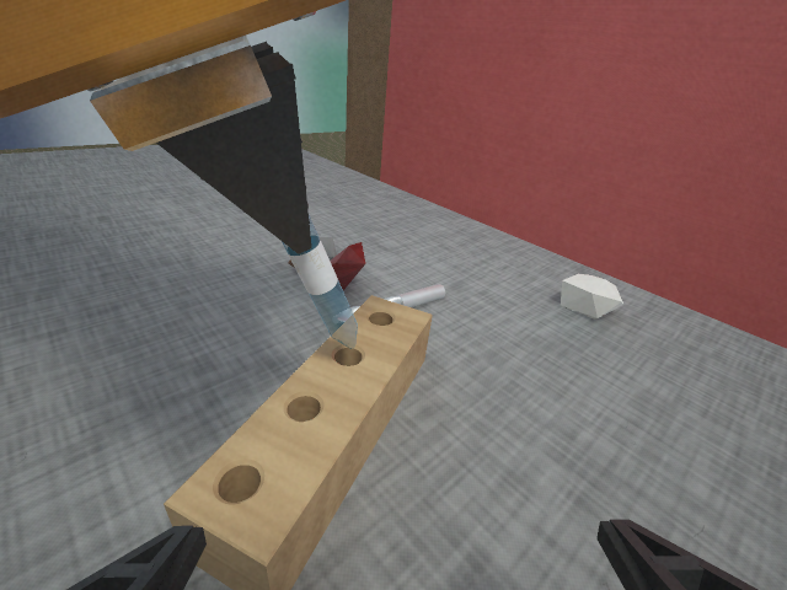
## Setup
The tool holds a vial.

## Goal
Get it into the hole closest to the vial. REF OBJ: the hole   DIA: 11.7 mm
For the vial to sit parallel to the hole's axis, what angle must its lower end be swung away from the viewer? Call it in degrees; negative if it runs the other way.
-7
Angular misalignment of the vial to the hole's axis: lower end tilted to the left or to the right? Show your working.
Lower end at [352, 346]
30 mm back along its center line: [325, 290]
If it were straight, that would be at [354, 281]
The difference has a component of 29.2 px to the left
At about 2.85 px/mm, that's 29.2 / 2.85 = 10.2 mm
Its tail end leans asin(10.2 / 30) = 20° that way, so its lower end points to the right
Answer: right
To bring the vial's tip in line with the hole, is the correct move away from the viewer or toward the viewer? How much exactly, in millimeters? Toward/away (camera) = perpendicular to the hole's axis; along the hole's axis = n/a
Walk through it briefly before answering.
Lower end at [352, 346], hole at [348, 354]
Gap along the axis ≈ 8.8 mm
Pushed straight in, it lands at [351, 362]
Its miss has a component of 8.2 px toward the viewer
Scale that way ≈ 1.61 px/mm
Offset = 8.2 / 1.61 = 5.1 mm
Answer: away, 5.1 mm
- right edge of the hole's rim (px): [362, 354]
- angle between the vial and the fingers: 0°
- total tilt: 21°
